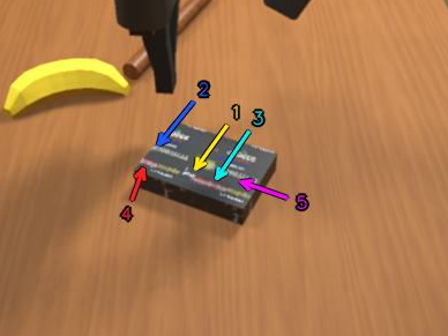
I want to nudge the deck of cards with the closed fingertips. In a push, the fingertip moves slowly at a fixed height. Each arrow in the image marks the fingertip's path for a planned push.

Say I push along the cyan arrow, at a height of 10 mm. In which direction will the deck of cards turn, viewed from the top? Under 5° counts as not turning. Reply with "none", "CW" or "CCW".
CW
